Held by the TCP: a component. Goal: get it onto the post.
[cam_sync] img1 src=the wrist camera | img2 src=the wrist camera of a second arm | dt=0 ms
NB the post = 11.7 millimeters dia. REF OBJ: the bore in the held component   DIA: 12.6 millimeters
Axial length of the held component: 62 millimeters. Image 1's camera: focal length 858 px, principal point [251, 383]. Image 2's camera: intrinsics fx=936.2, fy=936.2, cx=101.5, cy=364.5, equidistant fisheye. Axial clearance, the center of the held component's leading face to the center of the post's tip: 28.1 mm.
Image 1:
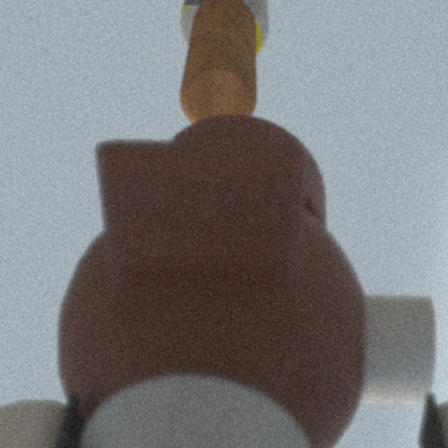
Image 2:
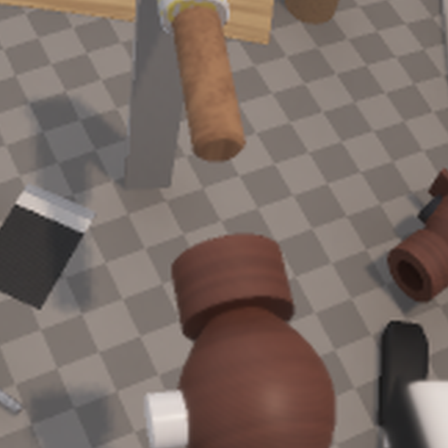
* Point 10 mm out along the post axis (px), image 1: [215, 125]
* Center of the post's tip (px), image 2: [219, 150]
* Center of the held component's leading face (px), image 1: [236, 200]
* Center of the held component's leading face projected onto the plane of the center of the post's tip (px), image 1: [239, 117]
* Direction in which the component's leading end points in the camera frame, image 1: [0.05, -0.61, 0.79]
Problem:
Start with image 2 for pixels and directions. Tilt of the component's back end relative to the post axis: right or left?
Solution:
Right
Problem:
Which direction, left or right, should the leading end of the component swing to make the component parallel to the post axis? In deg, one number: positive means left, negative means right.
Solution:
-3
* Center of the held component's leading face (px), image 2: [225, 260]
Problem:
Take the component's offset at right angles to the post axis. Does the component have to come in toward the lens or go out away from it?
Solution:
out
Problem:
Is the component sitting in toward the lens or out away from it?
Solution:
in
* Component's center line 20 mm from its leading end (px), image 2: [245, 352]
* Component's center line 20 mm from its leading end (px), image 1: [224, 283]
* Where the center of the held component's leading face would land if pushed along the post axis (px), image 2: [206, 144]
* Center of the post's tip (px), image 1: [218, 100]
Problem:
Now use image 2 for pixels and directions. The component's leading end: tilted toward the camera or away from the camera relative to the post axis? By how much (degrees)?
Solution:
1° toward
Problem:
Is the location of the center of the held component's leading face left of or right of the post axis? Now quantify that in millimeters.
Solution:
2.5 mm left
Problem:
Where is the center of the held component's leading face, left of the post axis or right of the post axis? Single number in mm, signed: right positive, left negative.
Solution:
-2.5
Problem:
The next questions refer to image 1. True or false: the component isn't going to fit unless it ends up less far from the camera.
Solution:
True
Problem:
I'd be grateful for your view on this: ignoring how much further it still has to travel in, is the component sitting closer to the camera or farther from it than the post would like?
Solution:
farther
